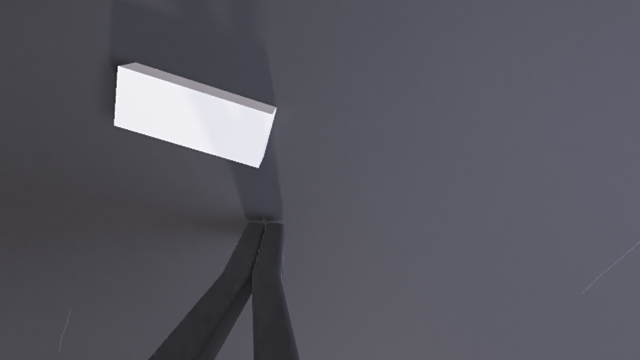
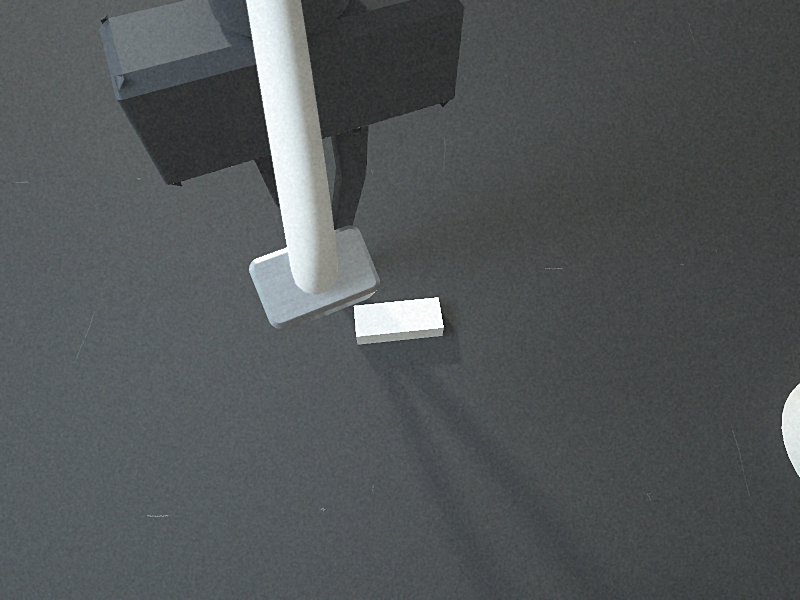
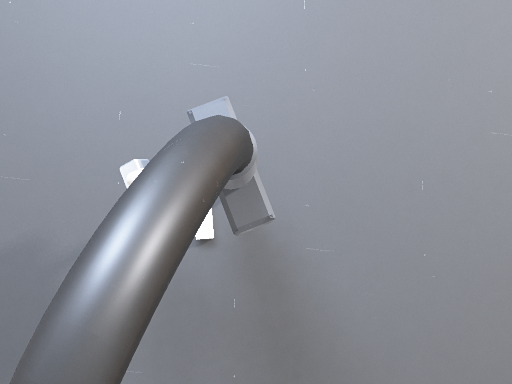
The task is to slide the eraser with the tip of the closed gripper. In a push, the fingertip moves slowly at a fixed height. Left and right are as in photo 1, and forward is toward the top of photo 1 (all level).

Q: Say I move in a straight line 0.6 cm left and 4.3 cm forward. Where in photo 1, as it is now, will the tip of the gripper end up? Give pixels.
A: (241, 135)

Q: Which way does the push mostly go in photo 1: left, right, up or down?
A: up

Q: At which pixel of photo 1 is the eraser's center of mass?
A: (198, 116)

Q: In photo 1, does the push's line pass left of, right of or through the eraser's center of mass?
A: Right of it

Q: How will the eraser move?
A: It slides, and turns counterclockwise by about 25° (seen from above).
